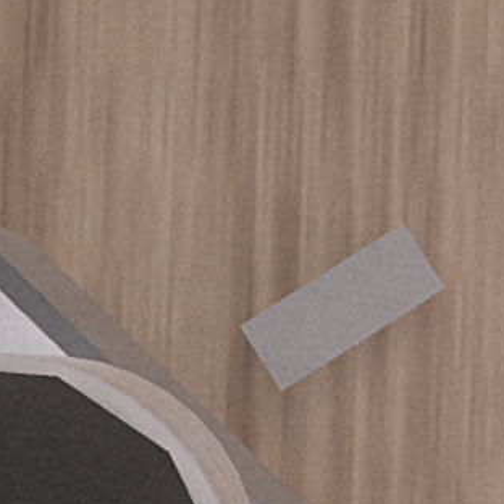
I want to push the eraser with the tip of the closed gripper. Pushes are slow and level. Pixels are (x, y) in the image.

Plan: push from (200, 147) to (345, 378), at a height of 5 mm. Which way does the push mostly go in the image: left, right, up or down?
down

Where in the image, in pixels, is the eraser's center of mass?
(342, 308)

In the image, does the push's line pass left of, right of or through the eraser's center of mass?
Left of it

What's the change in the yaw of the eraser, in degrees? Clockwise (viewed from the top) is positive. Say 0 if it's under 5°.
-52
